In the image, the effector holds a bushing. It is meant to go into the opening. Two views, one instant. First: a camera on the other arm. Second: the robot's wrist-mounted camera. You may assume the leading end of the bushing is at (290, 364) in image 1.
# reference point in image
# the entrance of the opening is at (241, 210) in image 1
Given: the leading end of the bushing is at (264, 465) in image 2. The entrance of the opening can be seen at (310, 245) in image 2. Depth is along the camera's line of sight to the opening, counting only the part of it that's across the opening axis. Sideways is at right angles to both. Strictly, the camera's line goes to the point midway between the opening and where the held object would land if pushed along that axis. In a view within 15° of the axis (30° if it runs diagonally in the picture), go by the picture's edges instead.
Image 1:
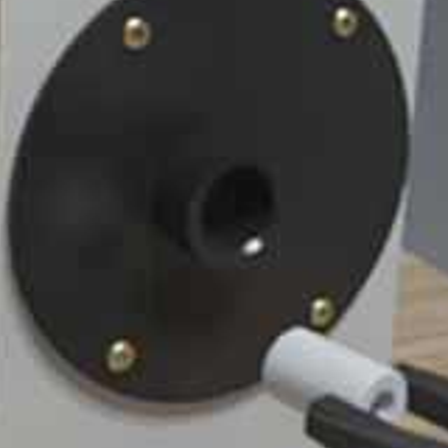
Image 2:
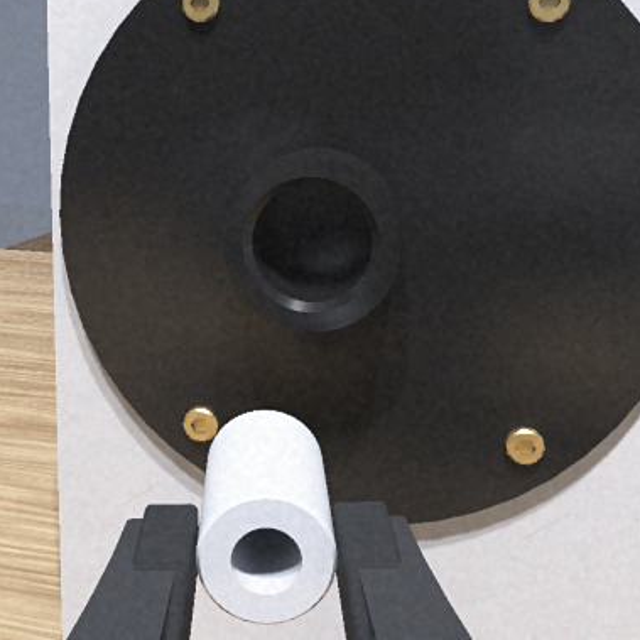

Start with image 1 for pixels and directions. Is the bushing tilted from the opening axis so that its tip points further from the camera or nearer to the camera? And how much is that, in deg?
7° nearer

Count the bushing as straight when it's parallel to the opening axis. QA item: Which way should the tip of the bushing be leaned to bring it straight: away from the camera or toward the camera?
The tip should be leaned 7° away from the camera.

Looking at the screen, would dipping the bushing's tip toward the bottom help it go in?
No

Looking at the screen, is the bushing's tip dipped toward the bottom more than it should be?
Yes

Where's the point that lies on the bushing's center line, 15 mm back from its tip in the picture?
(343, 390)

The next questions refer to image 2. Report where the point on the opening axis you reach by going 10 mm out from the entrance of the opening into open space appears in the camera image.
(303, 258)

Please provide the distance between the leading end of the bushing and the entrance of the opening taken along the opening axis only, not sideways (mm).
26

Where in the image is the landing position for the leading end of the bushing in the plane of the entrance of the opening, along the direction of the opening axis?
(288, 400)

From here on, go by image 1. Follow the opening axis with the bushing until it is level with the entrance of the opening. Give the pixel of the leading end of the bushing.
(222, 321)

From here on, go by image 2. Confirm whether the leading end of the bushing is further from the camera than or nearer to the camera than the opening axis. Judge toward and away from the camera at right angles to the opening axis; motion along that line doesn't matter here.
further

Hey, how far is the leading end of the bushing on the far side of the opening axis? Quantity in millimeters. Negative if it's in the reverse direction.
+25
